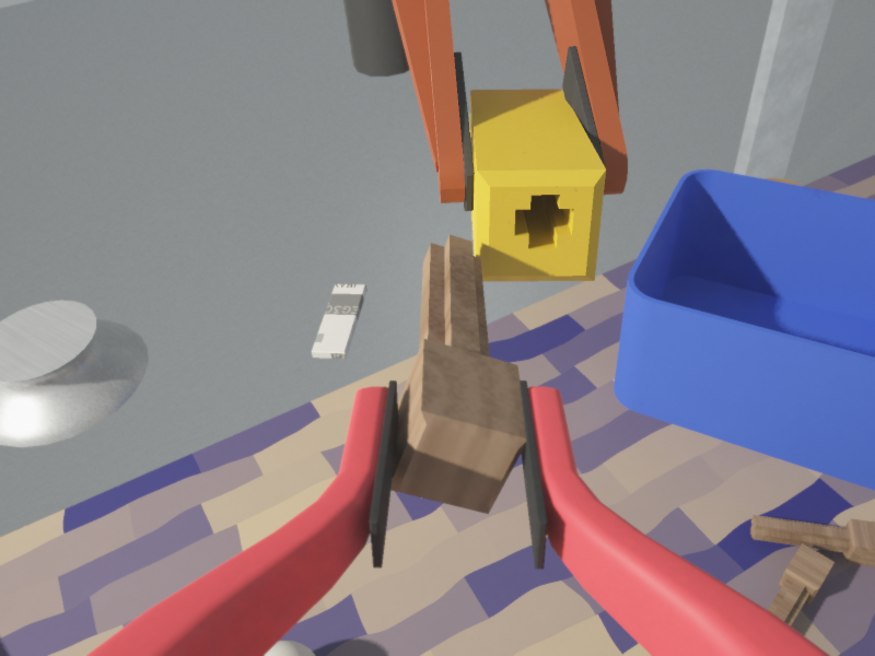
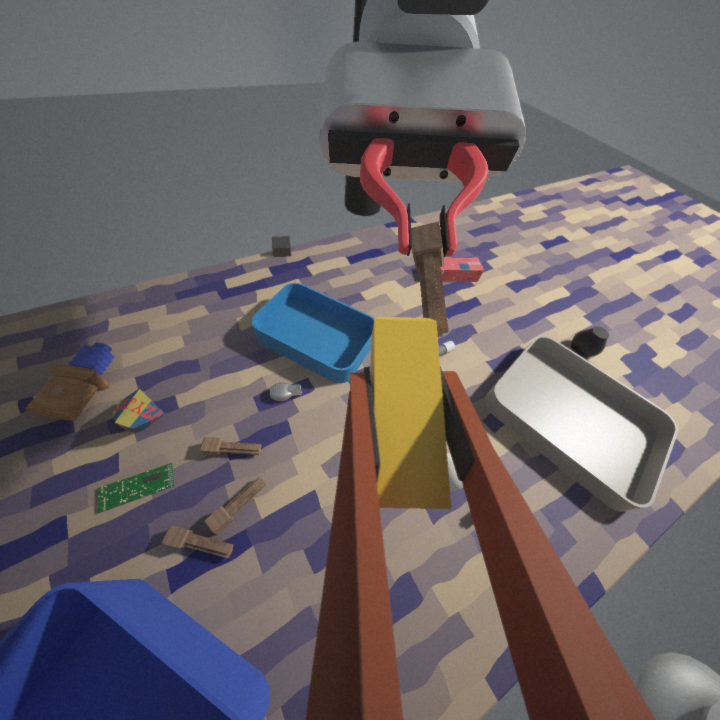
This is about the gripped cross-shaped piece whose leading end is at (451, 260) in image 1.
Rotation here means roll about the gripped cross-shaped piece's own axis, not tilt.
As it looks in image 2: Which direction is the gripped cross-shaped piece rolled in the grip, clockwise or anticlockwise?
Anticlockwise

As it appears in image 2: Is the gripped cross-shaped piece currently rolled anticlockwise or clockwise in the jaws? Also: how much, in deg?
20 degrees anticlockwise

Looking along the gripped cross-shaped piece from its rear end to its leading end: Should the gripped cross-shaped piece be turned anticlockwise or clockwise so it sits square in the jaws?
Anticlockwise
